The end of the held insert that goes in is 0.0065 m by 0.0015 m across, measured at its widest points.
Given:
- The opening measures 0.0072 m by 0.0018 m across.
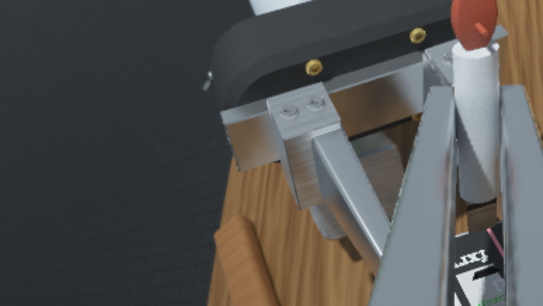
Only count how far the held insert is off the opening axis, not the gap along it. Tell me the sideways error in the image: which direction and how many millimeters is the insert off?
Left, 1 mm

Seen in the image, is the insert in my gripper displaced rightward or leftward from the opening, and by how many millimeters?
Leftward, 1 mm

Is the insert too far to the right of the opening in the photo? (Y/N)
N

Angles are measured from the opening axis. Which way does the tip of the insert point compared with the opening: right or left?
Right

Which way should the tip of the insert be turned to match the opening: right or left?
Left

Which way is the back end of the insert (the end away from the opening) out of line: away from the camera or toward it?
Away from the camera
